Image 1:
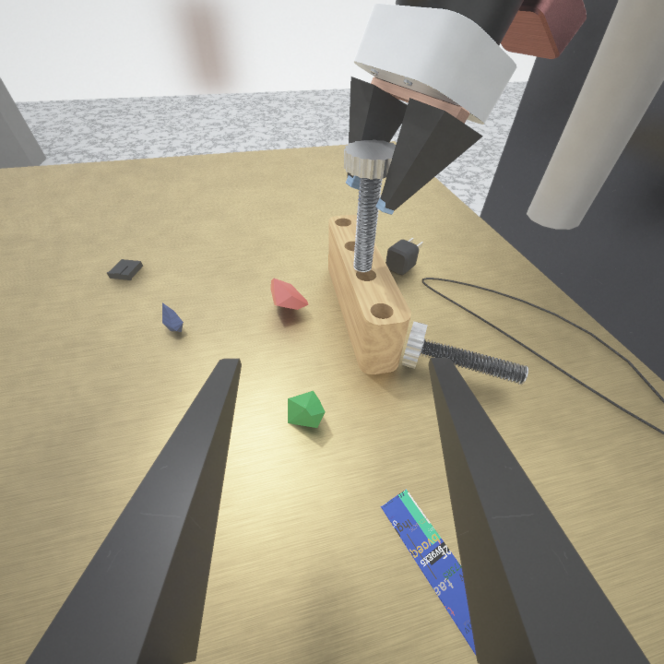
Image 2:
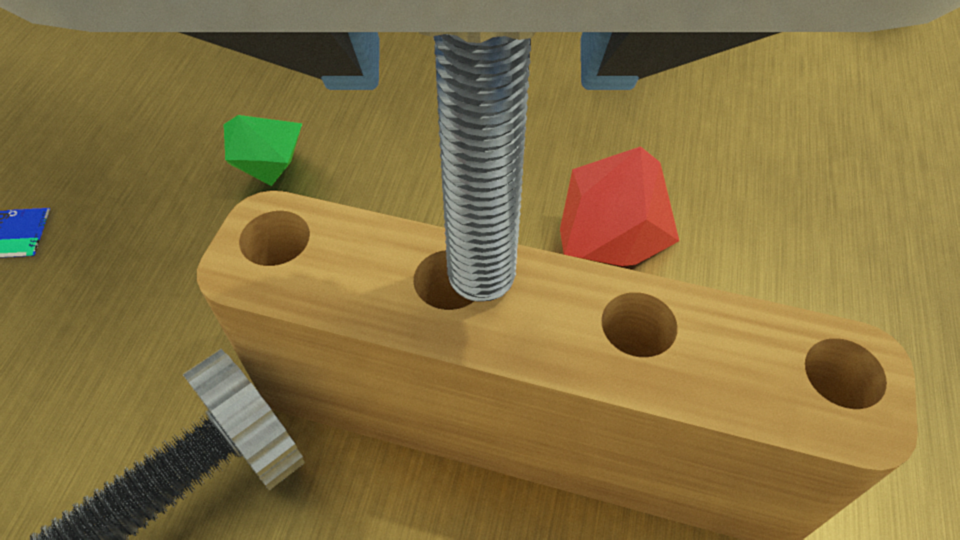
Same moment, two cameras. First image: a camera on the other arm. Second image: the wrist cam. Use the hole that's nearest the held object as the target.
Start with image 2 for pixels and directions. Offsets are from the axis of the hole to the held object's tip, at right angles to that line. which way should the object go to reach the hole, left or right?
left

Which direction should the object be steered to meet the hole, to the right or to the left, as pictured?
It should be steered to the left.

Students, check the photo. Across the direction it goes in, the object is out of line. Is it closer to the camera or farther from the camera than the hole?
Closer

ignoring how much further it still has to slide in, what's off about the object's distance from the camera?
it's too close
